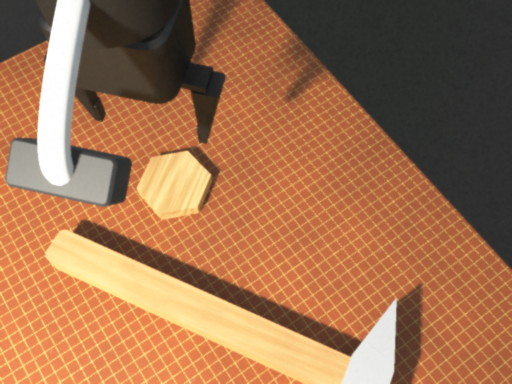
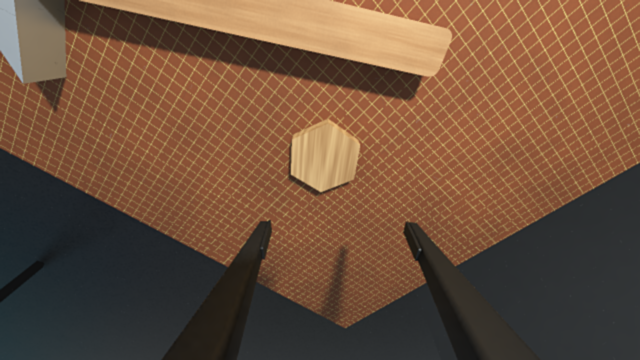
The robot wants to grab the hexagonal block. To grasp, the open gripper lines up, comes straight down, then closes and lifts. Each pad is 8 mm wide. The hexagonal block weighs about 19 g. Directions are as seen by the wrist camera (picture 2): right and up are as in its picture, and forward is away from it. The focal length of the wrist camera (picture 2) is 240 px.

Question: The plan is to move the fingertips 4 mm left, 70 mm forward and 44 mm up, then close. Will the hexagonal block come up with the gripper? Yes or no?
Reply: Yes

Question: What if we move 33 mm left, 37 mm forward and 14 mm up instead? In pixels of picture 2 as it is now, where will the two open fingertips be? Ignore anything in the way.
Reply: [236, 195] and [339, 196]

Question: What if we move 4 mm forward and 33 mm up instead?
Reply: [273, 166] and [401, 167]

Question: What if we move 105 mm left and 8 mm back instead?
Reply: [64, 228] and [205, 229]

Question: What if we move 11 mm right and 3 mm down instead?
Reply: [291, 231] and [424, 232]
